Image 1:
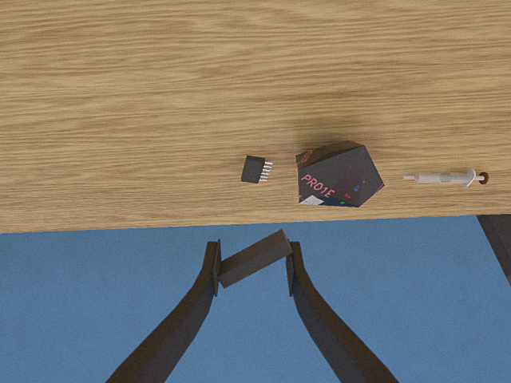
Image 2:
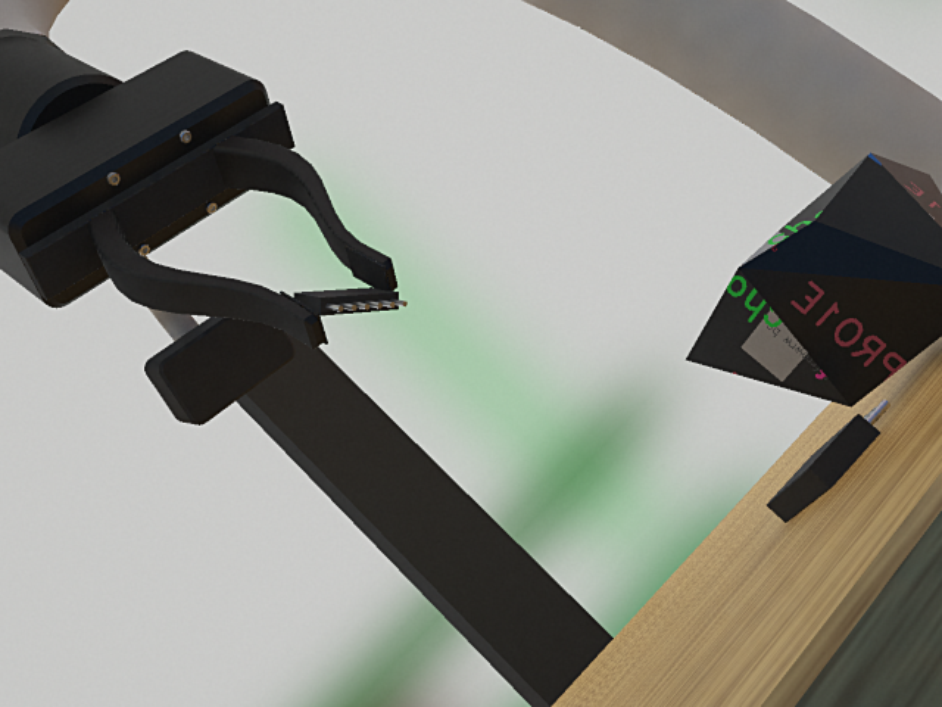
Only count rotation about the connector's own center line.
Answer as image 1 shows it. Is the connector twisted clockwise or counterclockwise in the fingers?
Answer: counterclockwise
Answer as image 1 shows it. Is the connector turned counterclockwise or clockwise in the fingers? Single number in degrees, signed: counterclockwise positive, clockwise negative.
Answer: 29
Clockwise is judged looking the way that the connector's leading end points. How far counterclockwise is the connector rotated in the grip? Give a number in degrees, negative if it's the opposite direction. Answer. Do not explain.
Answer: 29
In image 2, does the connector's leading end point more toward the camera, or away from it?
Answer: toward
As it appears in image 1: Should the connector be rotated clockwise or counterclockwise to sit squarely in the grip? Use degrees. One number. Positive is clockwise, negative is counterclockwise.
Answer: 29
